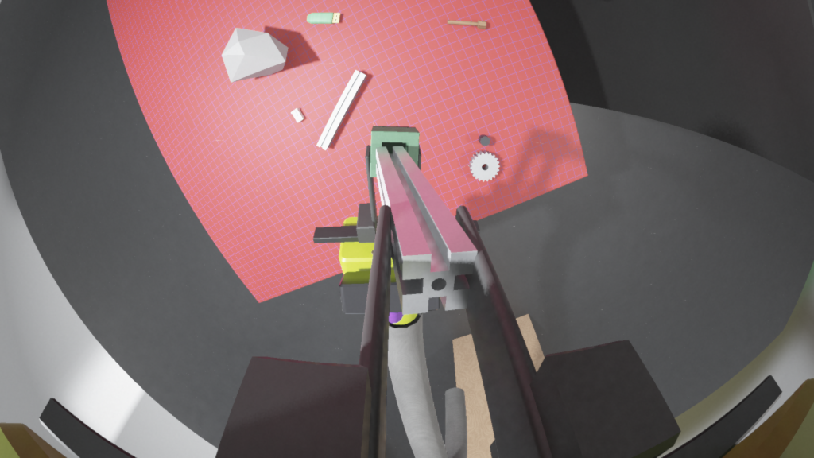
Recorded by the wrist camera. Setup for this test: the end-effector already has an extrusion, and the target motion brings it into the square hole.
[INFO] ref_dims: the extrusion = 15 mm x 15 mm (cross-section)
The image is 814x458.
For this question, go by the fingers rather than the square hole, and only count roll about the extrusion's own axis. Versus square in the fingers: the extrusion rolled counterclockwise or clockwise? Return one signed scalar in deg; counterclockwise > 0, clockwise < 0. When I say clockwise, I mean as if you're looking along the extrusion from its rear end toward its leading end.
0
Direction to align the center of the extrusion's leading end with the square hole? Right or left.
Right
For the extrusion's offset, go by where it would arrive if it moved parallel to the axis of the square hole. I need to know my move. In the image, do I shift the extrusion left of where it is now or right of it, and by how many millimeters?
Right of it, 3.2 mm
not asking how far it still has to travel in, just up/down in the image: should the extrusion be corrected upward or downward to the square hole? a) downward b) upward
b
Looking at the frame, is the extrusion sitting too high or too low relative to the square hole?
Too low
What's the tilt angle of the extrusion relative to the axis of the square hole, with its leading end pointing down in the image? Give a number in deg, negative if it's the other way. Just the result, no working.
1
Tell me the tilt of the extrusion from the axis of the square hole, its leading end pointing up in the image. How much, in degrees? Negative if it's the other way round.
-1
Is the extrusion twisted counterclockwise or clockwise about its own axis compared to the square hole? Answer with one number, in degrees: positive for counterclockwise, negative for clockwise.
2
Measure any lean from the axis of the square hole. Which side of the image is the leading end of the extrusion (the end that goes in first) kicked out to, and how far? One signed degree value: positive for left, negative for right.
4°
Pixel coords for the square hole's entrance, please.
(394, 155)
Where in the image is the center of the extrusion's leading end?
(389, 159)
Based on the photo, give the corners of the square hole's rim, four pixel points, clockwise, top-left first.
(381, 141), (408, 142), (407, 168), (380, 167)
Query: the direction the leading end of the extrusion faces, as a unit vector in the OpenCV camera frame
[-0.14, -0.43, 0.89]
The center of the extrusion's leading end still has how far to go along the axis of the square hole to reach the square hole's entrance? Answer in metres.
Can't tell exactly from nearly end-on: about 0.0020 to 0.0200 m. A side view would settle it.
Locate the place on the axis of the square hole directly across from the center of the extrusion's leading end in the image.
(394, 157)
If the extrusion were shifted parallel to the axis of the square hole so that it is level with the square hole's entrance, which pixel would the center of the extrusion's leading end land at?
(389, 157)
